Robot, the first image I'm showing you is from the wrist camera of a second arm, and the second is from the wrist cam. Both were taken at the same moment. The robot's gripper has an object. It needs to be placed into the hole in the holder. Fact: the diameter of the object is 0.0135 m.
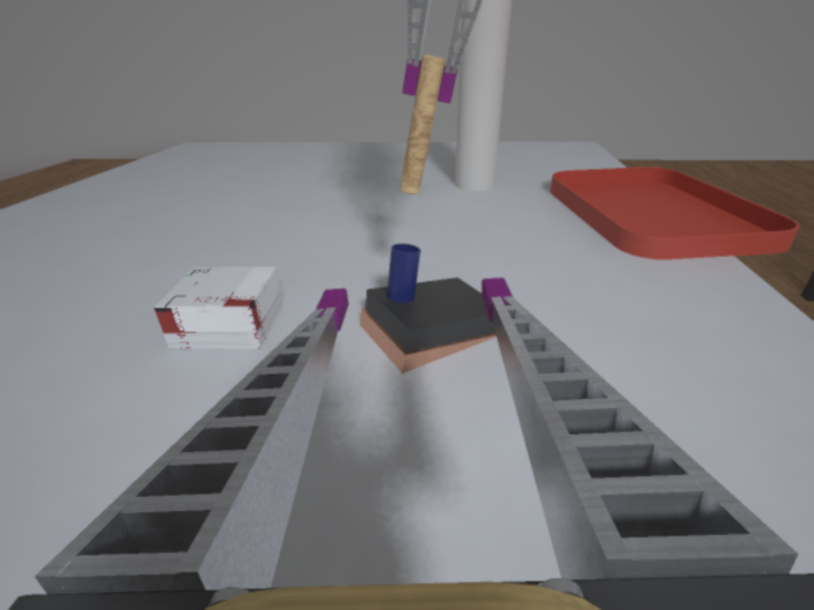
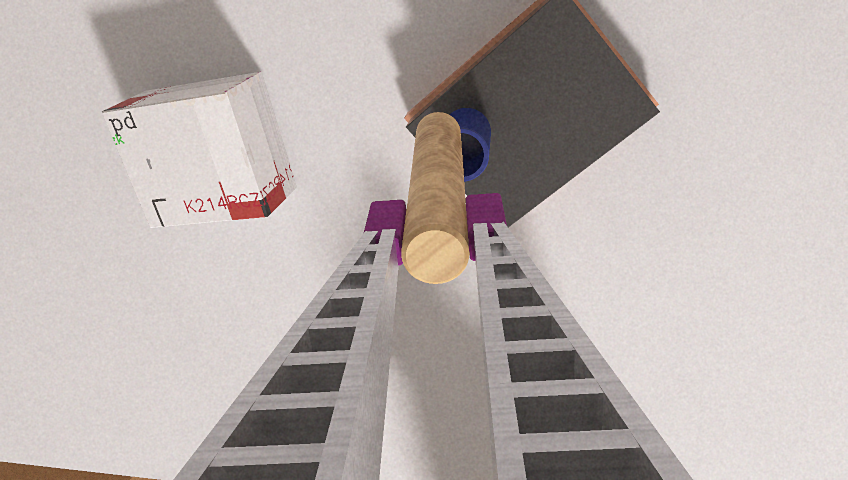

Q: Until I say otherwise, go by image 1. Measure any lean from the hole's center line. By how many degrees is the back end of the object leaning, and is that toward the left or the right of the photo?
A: 4.0°, toward the right.

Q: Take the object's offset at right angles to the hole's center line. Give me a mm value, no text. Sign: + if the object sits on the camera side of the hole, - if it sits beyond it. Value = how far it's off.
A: -16.7

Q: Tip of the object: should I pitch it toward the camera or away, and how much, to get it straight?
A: Toward, 5.1°

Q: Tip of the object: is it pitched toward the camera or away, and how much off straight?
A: Away, 5.1°

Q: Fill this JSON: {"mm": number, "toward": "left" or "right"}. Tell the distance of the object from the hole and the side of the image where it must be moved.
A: {"mm": 2.3, "toward": "right"}

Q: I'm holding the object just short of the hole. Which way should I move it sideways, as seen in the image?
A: Right.
